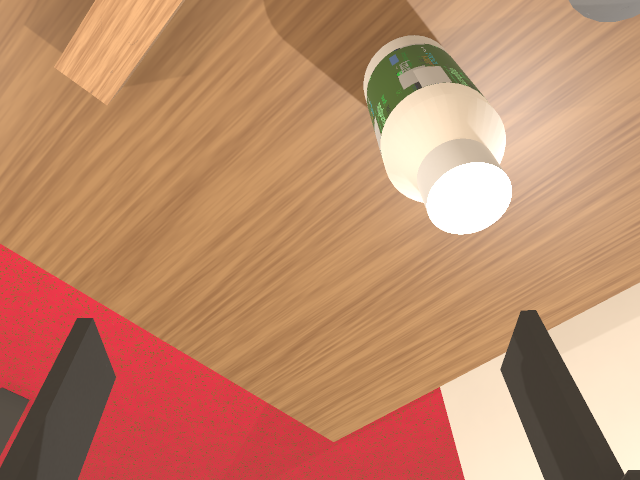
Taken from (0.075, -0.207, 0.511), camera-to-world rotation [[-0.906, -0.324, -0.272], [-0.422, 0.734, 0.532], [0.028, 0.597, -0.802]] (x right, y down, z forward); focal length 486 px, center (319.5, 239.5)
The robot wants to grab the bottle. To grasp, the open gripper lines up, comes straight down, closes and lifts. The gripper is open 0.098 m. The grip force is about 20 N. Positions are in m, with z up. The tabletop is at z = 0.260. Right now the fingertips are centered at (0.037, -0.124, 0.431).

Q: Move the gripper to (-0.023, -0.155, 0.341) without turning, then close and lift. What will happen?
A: It's held firmly, and lifts cleanly.

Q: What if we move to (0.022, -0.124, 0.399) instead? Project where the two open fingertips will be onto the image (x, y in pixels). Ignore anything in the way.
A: (191, 278) and (512, 273)

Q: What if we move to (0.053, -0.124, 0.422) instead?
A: (51, 303) and (446, 296)

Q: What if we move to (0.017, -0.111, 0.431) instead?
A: (174, 399) and (538, 391)

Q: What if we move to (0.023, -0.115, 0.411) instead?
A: (172, 325) and (504, 319)
